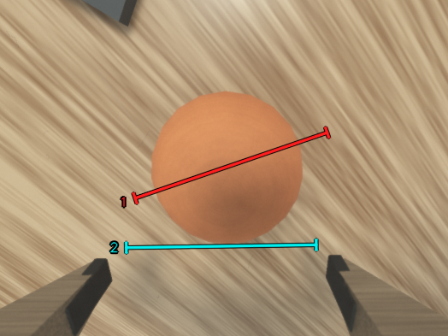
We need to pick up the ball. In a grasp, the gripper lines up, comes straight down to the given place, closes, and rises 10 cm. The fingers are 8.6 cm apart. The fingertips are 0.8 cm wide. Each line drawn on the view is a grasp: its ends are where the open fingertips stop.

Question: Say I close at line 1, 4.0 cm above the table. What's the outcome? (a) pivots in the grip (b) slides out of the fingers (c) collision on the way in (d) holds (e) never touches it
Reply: d
